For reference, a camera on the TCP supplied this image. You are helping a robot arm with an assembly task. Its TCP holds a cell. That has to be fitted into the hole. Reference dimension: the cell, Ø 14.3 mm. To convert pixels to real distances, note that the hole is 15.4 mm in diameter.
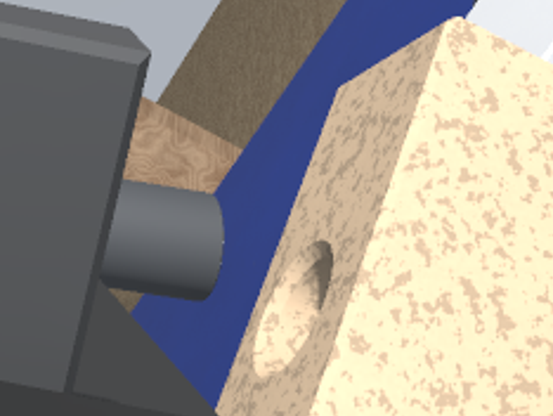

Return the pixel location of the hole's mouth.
[292, 307]
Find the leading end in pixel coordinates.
[206, 247]
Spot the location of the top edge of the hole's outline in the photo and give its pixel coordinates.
[319, 251]
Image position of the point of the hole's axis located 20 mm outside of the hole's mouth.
[146, 227]
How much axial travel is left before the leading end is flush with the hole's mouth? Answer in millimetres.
9.7 mm
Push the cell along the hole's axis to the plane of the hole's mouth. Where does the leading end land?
[271, 282]
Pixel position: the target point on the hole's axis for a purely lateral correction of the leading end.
[221, 268]
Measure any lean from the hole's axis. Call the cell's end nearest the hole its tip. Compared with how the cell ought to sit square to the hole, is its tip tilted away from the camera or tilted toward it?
Away from the camera
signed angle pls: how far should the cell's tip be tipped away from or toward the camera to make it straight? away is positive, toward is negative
-7°
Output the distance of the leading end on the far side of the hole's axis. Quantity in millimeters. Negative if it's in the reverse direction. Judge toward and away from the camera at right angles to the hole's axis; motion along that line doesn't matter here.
11.5
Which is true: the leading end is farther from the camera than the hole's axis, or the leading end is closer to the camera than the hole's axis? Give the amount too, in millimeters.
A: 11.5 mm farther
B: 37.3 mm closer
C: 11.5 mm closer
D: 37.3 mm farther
A
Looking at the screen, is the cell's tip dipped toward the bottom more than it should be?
No
